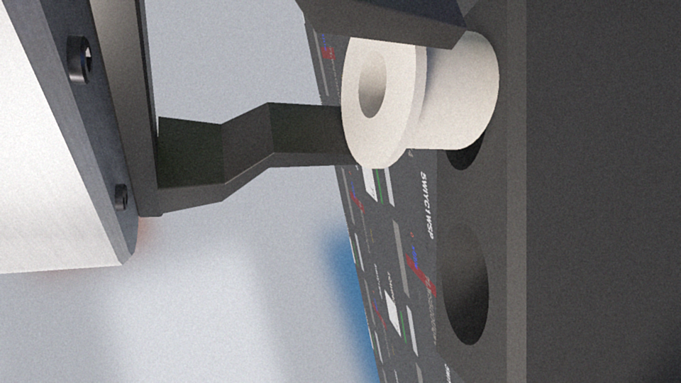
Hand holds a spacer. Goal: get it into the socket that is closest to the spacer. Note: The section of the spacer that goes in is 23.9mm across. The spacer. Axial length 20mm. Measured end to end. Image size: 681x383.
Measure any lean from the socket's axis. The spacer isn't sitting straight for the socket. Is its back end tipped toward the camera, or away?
Toward

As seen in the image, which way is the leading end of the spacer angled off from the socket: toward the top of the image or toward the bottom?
bottom

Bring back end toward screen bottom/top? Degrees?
Toward screen bottom, 2°

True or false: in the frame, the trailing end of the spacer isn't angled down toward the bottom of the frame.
True

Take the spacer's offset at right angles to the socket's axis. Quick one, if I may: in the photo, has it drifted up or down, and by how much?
Up, 4.1 mm

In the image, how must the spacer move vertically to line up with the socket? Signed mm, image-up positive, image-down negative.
-4.1 mm

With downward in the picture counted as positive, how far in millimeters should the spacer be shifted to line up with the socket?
+4.1 mm

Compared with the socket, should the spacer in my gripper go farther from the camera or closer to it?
It should go farther from the camera.
